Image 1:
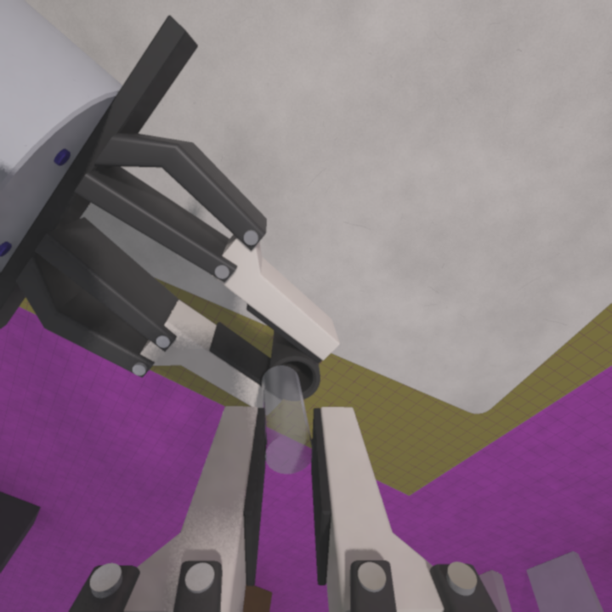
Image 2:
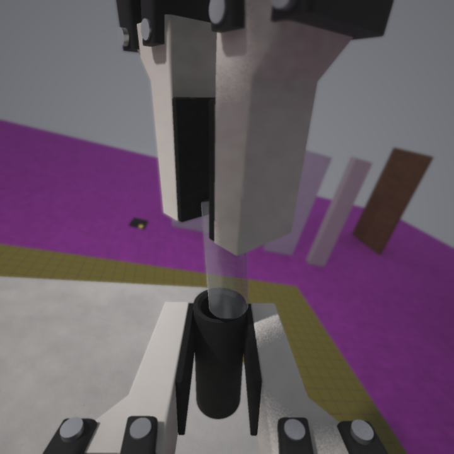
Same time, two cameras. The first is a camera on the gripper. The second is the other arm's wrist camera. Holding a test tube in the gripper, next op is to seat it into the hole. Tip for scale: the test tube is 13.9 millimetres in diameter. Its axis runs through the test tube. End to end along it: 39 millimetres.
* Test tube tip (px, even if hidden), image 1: (280, 380)
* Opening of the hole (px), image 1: (294, 379)
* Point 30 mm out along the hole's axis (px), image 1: (294, 431)
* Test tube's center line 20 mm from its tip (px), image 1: (284, 413)
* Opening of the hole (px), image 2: (219, 303)
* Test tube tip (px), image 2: (228, 308)
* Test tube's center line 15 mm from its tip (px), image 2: (226, 270)
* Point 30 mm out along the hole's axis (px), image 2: (221, 230)
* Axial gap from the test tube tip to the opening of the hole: 2 mm
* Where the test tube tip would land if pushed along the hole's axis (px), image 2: (228, 312)
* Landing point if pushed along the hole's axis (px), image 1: (280, 378)

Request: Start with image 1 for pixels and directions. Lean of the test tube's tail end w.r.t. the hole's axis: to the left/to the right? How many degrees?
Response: 6° right

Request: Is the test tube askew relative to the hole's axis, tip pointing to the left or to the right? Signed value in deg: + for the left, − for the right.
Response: +6

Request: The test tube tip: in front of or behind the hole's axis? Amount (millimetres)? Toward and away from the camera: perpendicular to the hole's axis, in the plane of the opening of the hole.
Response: 0 mm

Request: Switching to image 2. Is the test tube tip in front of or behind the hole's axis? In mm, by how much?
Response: 4 mm in front
